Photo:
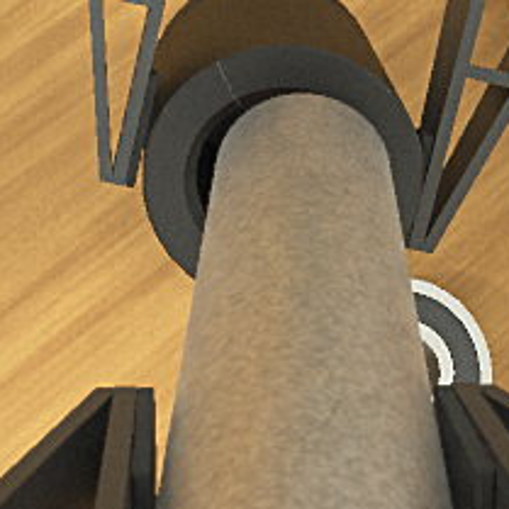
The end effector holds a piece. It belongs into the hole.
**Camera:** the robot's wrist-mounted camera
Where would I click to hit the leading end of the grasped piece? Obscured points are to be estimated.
(302, 176)
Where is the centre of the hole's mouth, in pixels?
(282, 181)
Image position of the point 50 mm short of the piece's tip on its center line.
(302, 386)
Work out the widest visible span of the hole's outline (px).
174 px
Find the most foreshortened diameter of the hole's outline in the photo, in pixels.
160 px
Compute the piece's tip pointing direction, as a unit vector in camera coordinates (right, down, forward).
[0.13, -0.28, 0.95]
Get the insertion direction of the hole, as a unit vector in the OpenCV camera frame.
[0.04, -0.28, 0.96]
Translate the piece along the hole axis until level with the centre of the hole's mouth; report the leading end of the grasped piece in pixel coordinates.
(297, 157)
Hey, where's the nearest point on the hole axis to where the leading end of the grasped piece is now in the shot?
(286, 200)
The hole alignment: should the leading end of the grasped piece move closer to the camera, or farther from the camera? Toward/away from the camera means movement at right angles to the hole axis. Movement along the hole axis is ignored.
Farther
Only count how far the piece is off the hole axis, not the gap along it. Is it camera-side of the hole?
Yes.
